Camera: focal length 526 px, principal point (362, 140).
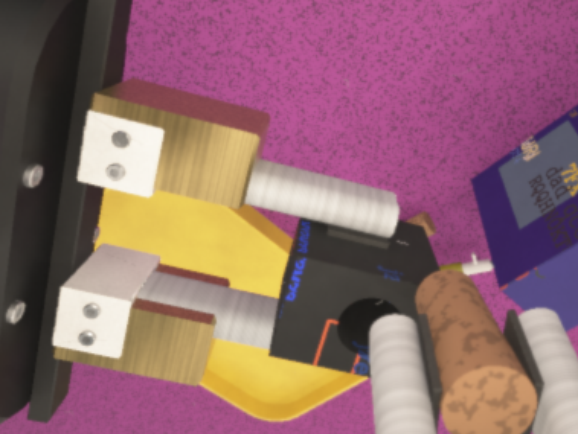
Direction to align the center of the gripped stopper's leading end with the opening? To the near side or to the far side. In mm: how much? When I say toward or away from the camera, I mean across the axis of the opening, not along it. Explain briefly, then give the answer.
Tip at (446, 298), opening at (370, 327)
Gap along the axis ≈ 4.2 mm
Pushed straight in, it lands at (443, 287)
Its miss has a component of 22.5 px to the near side
Scale that way ≈ 3.76 px/mm
Offset = 22.5 / 3.76 = 6.0 mm
Answer: 6.0 mm to the far side
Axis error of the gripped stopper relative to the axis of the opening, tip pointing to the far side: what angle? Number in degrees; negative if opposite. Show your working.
If it were straight, the gripped stopper would be seen about 34° from end-on
It's seen about 33° from end-on
Its tail end leans 34 - 33 = 1° to the near side, so its tip points to the far side
Answer: +1
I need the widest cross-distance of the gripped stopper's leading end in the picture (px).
63
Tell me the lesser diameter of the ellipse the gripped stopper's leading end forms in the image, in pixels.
55
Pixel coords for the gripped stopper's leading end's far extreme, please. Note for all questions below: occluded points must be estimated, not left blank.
(452, 324)
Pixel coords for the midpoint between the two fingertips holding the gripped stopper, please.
(462, 340)
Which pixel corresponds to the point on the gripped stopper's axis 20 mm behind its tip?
(469, 356)
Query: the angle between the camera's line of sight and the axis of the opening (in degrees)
36
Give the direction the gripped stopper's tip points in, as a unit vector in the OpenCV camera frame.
[-0.06, -0.25, 0.97]
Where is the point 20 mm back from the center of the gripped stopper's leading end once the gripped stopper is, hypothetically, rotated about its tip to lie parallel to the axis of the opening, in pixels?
(469, 358)
